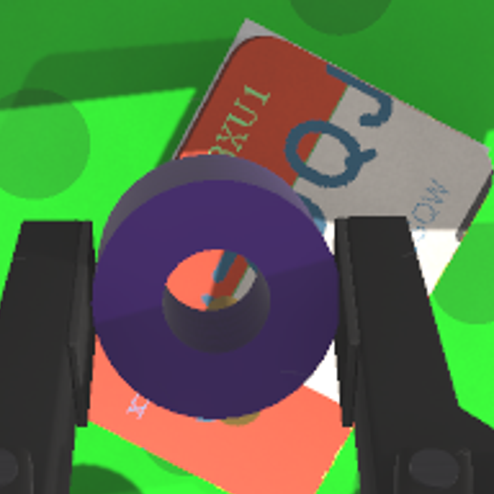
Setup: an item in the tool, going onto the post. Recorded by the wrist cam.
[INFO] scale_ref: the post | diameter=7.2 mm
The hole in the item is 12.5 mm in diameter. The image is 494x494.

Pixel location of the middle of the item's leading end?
(209, 263)

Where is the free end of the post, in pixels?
(236, 400)

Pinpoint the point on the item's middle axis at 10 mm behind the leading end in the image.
(213, 284)

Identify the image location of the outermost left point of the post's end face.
(210, 400)

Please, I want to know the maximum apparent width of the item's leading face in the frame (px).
223

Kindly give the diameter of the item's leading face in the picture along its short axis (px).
215

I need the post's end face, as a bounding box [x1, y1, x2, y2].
[210, 374, 263, 426]

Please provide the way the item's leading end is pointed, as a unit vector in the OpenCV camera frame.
[0.00, -0.23, 0.97]

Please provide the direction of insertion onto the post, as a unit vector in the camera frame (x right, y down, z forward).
[0.03, -0.17, 0.99]

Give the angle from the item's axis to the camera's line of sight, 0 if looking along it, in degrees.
14

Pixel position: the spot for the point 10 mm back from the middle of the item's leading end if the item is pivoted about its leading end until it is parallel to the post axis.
(210, 279)

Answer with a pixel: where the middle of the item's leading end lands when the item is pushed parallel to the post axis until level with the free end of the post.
(208, 259)

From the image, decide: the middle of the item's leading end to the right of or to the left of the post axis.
left

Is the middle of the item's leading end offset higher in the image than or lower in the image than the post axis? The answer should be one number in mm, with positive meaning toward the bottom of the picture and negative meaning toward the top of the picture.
-19.2

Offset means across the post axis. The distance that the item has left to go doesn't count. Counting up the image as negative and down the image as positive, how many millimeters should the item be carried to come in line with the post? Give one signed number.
+19.2 mm

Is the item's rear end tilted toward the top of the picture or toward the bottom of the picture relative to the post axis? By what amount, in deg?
4° down

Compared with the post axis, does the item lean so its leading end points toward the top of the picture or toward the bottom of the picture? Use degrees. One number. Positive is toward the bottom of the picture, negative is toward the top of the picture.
-4
